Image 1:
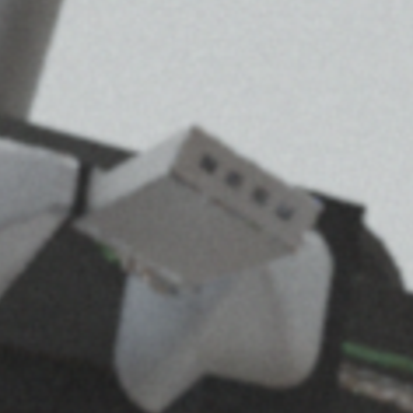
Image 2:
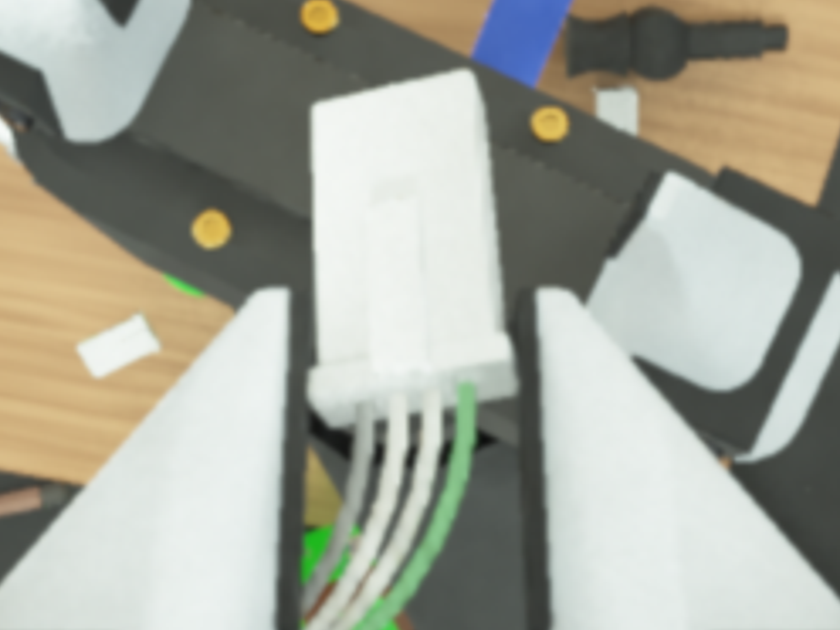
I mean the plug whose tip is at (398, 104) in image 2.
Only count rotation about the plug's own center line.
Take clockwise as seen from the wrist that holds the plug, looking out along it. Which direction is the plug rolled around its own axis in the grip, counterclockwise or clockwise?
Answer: counterclockwise

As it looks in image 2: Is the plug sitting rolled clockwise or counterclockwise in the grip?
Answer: counterclockwise

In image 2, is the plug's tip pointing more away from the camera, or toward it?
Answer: away

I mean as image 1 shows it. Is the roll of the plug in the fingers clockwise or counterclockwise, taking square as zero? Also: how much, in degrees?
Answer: 16 deg clockwise
